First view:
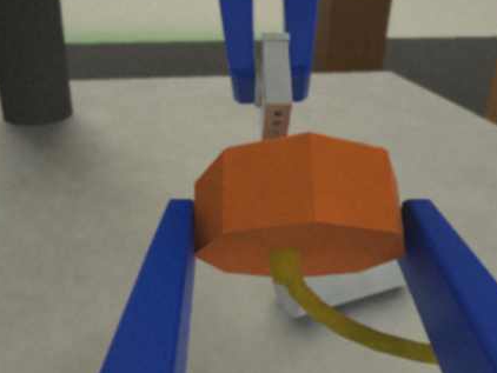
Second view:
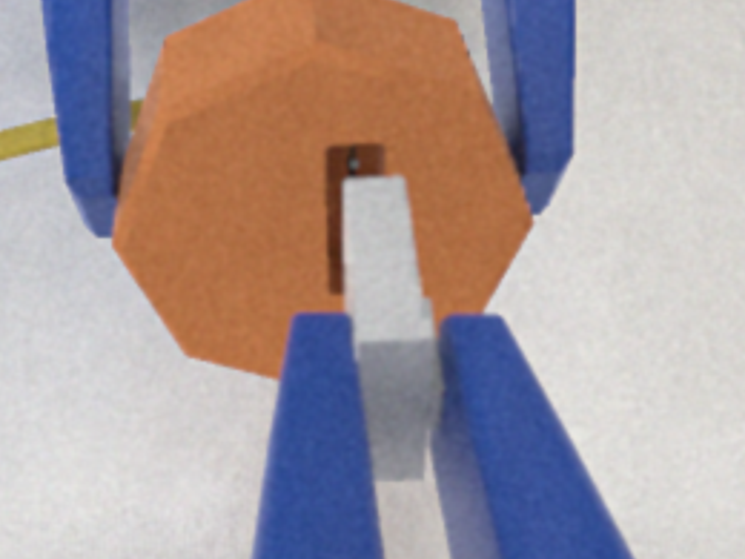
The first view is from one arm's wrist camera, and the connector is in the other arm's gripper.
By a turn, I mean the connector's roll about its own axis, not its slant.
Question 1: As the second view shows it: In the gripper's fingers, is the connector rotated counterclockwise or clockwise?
Counterclockwise
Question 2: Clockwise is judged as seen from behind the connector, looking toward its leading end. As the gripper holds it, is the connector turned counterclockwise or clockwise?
Counterclockwise
